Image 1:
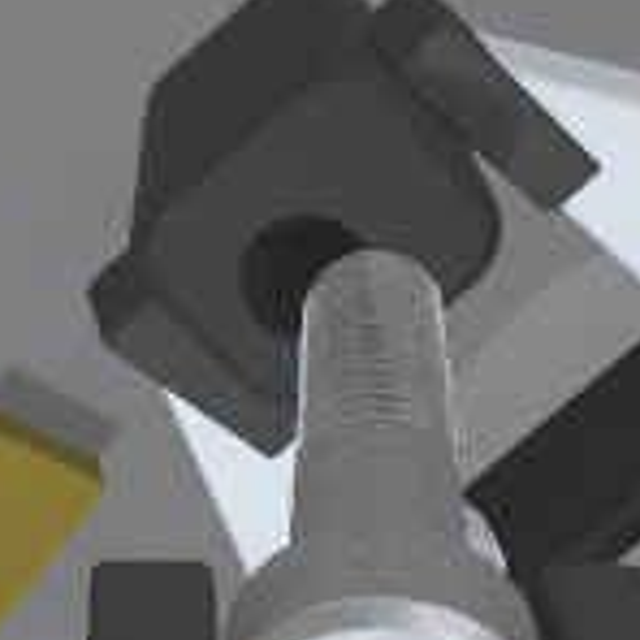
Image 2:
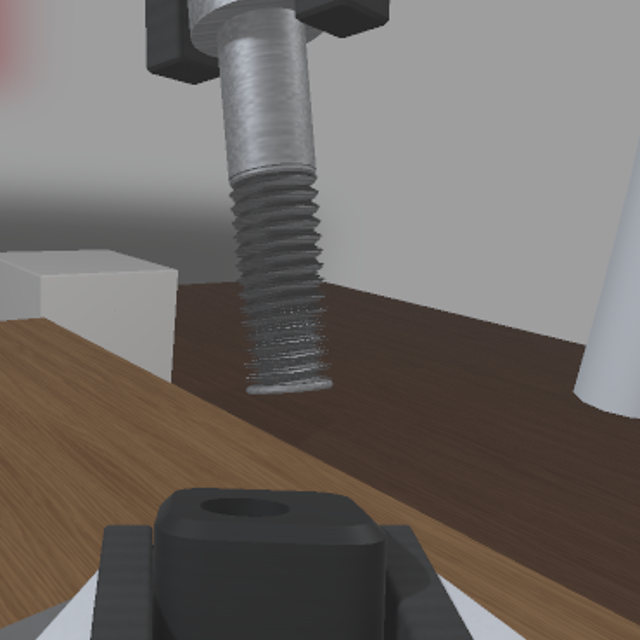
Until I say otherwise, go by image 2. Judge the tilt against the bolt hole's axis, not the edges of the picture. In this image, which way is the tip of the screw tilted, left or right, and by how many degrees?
Right, 6 degrees

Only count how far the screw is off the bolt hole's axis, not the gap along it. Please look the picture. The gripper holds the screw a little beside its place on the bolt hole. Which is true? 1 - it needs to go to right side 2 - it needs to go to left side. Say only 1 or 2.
2
